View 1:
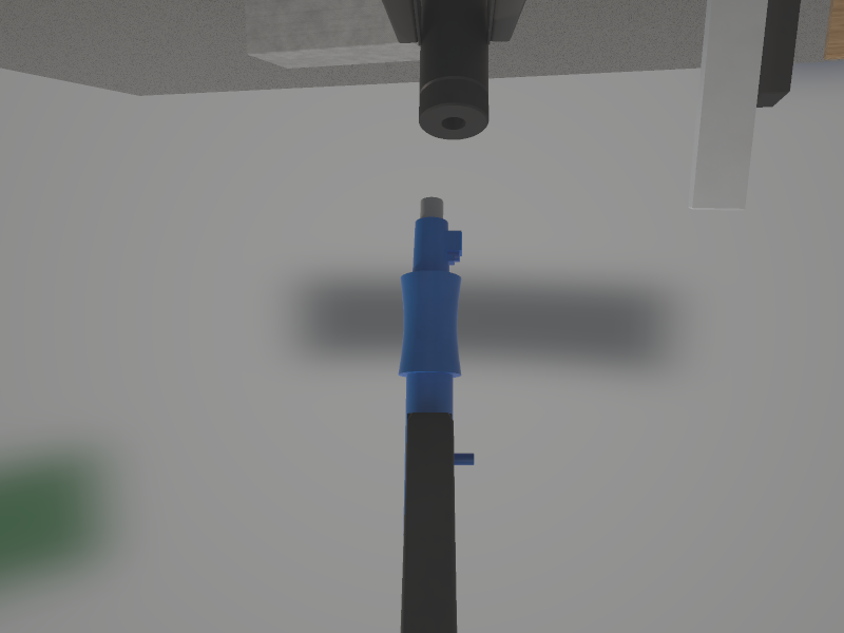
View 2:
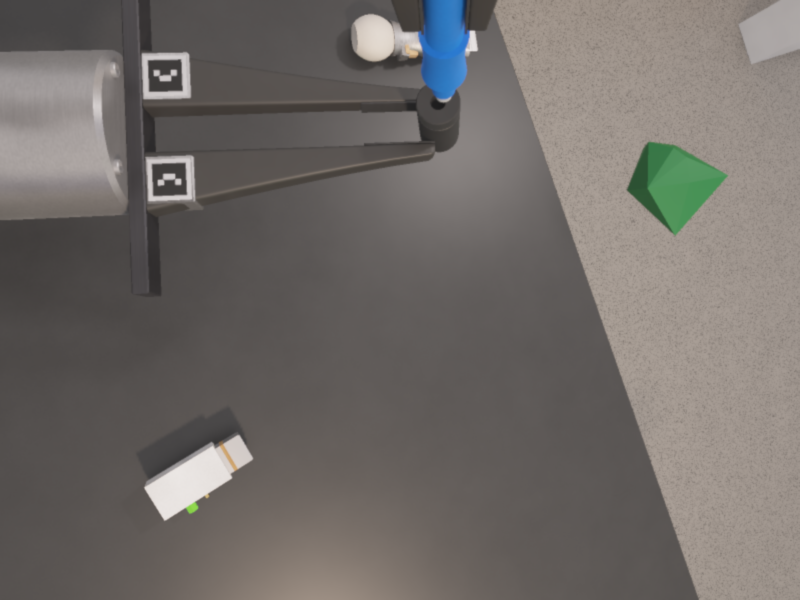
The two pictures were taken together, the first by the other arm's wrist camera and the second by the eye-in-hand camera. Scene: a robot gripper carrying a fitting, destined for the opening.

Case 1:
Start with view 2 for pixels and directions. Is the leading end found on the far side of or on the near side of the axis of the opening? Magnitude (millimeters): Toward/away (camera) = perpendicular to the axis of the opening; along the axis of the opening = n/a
5 mm to the near side
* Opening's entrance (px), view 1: [453, 123]
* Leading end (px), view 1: [431, 201]
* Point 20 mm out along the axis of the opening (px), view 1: [453, 207]
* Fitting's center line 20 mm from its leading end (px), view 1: [430, 288]
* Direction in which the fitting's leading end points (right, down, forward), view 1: [0.01, -0.98, 0.21]
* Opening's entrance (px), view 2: [438, 102]
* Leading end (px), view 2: [443, 94]
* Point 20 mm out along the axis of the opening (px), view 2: [437, 77]
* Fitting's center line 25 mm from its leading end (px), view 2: [443, 58]
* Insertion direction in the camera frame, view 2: [0.06, 0.05, 1.00]
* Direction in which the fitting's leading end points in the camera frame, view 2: [0.06, 0.05, 1.00]
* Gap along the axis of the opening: 18 mm
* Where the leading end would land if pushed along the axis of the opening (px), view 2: [443, 115]
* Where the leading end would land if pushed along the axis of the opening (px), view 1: [432, 127]
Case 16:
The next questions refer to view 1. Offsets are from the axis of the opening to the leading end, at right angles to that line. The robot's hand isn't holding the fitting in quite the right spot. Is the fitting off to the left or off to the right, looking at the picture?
It's off to the left.
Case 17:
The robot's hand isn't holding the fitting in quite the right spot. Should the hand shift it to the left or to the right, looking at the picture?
It should shift it to the right.
